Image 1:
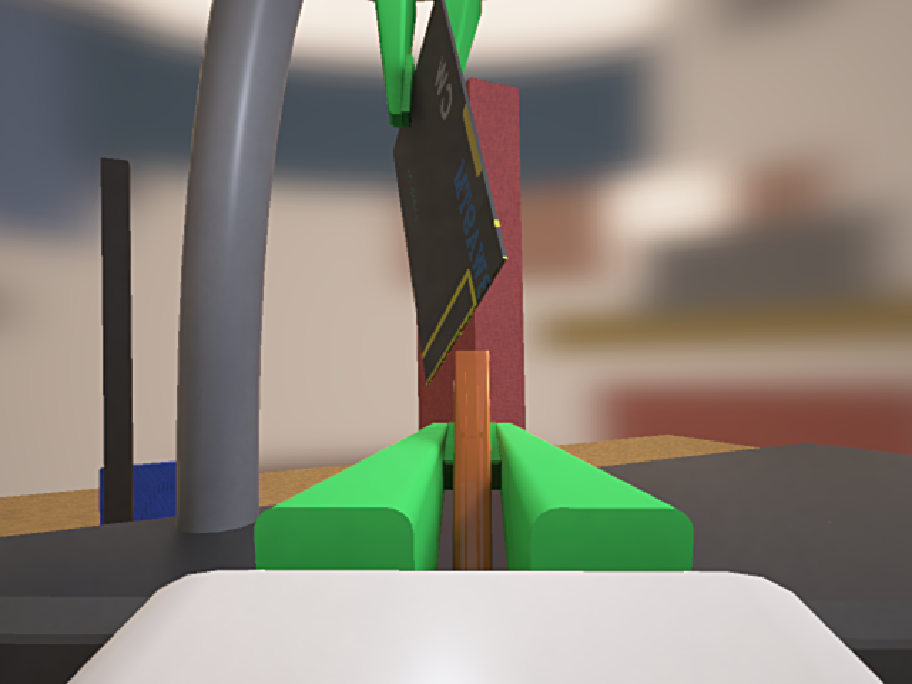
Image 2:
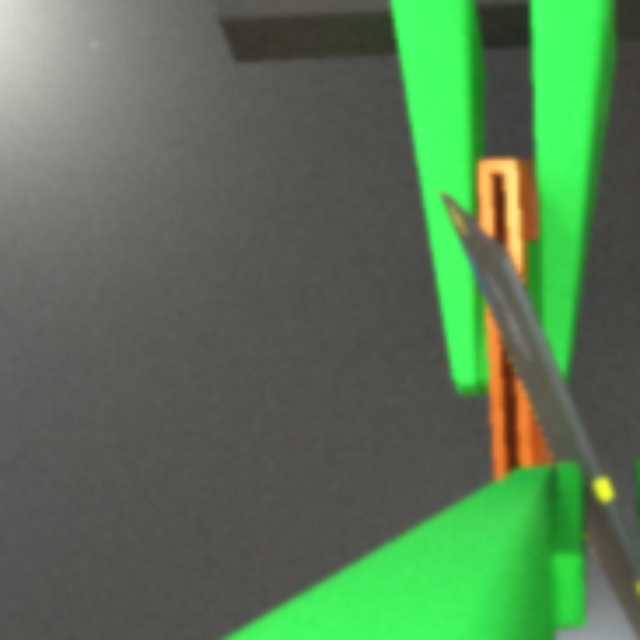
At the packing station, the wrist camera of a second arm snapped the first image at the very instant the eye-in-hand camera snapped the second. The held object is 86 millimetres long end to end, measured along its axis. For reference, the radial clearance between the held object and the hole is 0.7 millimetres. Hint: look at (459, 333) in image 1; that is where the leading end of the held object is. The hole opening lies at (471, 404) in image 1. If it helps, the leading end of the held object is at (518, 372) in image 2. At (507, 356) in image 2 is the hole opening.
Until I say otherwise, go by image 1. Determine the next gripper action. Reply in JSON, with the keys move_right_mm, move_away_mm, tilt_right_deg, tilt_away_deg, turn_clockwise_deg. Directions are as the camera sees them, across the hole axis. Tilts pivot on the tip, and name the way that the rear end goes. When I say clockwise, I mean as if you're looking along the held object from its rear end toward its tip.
{"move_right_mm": 2.7, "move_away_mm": -0.4, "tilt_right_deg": 9, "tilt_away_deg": -4, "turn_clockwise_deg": 20}
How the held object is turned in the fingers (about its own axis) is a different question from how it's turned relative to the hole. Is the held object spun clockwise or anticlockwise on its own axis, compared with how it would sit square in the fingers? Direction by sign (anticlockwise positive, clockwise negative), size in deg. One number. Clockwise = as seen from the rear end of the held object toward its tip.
+20
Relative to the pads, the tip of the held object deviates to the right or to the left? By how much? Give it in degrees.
9° right
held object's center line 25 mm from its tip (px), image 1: (443, 245)
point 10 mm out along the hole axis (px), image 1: (471, 360)
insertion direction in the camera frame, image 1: [0.00, 0.93, -0.38]
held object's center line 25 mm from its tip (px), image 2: (542, 411)
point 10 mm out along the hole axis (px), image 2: (502, 364)
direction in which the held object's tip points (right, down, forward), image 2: [-0.13, -0.12, 0.98]
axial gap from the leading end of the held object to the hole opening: 16.6 mm
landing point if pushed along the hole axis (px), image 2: (525, 358)
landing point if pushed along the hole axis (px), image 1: (459, 405)
